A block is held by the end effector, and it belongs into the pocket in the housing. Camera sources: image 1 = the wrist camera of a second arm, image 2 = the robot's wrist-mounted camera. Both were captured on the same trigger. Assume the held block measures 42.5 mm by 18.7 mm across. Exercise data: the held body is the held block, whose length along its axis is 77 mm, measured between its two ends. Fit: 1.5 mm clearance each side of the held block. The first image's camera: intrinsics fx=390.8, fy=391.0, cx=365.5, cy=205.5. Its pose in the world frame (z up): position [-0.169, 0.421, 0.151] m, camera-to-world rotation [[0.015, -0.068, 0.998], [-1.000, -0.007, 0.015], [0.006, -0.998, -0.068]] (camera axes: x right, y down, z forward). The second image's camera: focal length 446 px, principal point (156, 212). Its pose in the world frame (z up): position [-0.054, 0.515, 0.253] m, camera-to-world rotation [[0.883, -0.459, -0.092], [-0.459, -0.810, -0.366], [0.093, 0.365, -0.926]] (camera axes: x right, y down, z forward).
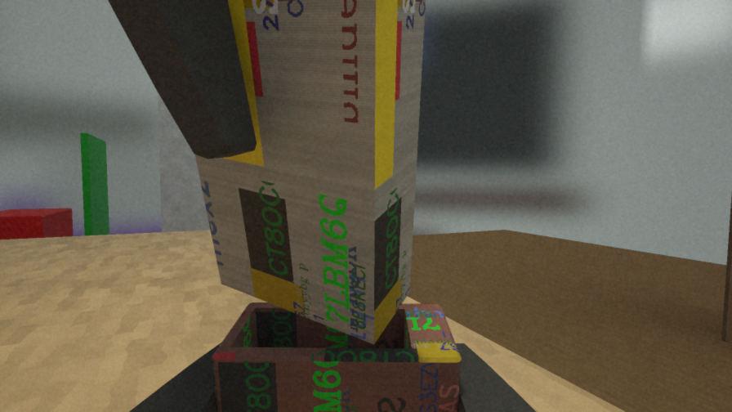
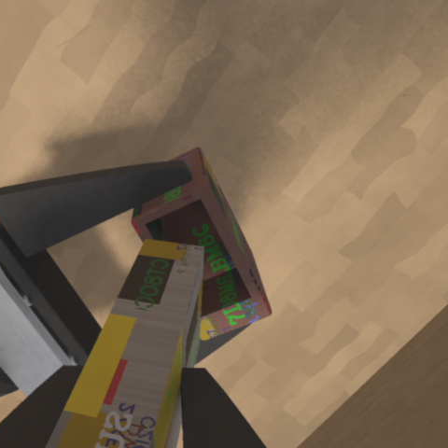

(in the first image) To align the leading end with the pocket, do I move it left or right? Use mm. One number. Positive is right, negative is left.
2.8
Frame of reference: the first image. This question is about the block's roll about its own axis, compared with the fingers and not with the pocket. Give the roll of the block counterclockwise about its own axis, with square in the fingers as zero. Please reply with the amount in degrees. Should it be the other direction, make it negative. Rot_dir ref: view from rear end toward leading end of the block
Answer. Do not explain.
1
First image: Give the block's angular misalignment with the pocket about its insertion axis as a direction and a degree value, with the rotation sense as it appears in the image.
clockwise 27 deg
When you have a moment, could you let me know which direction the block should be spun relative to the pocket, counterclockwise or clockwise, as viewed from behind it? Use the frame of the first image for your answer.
Counterclockwise
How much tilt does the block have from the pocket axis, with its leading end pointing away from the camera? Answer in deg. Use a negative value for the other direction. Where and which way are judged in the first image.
14
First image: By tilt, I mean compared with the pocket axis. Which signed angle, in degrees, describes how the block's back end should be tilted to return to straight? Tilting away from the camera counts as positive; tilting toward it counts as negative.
+14°
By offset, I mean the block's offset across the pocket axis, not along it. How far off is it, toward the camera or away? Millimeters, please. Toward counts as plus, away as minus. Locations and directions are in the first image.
+9.5 mm
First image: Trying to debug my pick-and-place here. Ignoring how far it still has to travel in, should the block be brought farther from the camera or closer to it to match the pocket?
Farther
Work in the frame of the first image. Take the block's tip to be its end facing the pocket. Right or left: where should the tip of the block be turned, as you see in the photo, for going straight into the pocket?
left
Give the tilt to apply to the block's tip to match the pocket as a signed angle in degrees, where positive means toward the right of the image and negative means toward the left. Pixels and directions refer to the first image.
-2°
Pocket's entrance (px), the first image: (325, 326)
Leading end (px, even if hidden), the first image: (314, 290)
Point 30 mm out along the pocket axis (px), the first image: (323, 220)
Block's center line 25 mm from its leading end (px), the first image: (306, 197)
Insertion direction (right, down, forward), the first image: [0.00, 0.98, 0.20]
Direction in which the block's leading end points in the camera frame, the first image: [0.01, 0.90, 0.43]
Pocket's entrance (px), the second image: (200, 262)
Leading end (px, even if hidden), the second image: (174, 292)
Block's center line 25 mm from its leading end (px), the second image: (156, 349)
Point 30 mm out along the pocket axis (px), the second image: (206, 313)
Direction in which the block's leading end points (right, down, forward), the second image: [0.24, -0.51, 0.83]
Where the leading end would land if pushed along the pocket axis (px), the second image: (174, 269)
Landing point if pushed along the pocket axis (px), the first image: (315, 345)
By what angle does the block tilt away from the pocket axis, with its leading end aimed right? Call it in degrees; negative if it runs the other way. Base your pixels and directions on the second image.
13
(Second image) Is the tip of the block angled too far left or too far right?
Too far right
